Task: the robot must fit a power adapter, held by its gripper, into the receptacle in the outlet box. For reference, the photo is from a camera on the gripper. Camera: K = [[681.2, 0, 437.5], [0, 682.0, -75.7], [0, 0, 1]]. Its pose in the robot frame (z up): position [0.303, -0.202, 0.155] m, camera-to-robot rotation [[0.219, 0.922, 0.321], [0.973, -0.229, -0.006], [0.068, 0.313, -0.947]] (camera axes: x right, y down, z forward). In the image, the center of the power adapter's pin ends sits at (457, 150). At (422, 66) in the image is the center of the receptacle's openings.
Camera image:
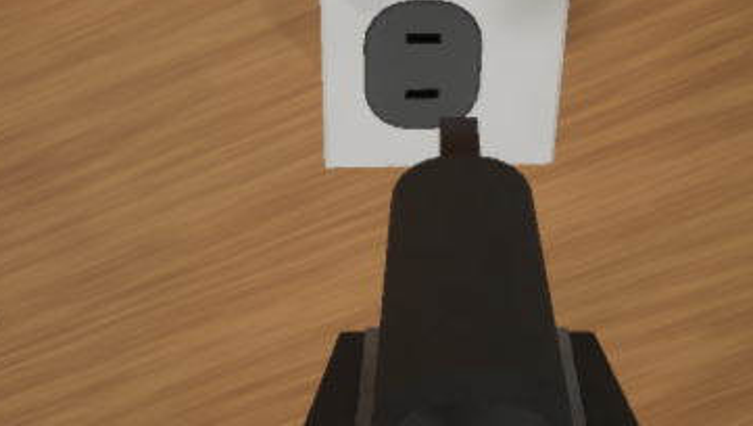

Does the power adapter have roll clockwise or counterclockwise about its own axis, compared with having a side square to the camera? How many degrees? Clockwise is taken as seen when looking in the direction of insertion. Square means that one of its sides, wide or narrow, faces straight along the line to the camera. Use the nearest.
clockwise, 2.5°
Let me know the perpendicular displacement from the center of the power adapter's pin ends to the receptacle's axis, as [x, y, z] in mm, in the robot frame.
[-1.7, -4.3, 0.0]
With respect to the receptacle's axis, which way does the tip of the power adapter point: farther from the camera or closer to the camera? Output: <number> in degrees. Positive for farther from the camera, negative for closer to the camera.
-2.2
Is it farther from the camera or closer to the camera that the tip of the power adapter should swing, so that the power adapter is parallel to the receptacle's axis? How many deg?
farther, 2.2°
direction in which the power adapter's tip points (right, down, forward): [0.00, -0.36, 0.93]
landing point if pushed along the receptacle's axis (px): (445, 69)
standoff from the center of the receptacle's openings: 26 mm
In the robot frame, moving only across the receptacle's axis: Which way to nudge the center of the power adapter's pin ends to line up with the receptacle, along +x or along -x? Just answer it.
-x
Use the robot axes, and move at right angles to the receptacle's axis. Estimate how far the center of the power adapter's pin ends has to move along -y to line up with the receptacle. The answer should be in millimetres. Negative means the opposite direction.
4
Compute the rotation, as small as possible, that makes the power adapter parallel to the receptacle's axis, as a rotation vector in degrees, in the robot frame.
[-4, -2, 0]
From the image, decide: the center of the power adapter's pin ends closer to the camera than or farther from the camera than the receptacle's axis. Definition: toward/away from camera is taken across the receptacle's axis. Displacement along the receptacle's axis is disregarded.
farther
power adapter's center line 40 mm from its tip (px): (467, 387)
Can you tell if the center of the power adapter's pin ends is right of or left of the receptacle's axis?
right
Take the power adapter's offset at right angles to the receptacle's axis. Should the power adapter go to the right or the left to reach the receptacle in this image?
The left
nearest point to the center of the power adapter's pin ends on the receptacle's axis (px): (430, 148)
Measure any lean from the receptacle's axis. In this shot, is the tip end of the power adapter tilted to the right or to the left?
It's tilted to the right.
